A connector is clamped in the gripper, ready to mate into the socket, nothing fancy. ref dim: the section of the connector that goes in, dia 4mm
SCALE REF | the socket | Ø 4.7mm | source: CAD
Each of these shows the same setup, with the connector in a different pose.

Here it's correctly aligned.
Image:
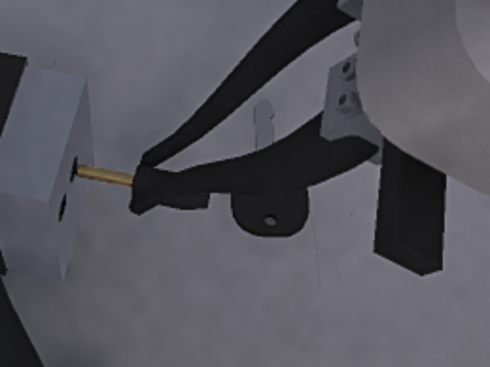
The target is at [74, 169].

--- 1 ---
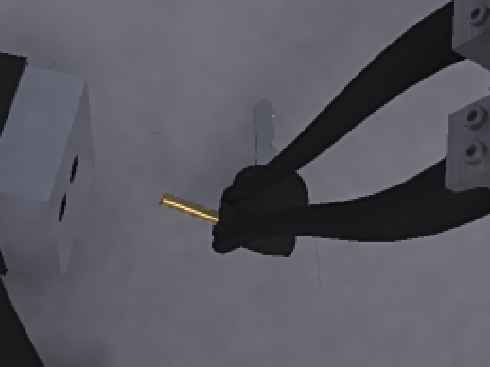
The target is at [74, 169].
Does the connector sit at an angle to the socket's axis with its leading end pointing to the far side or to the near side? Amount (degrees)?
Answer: Near side, 14°

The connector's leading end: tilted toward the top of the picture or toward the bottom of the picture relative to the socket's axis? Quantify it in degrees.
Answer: Up, 8°
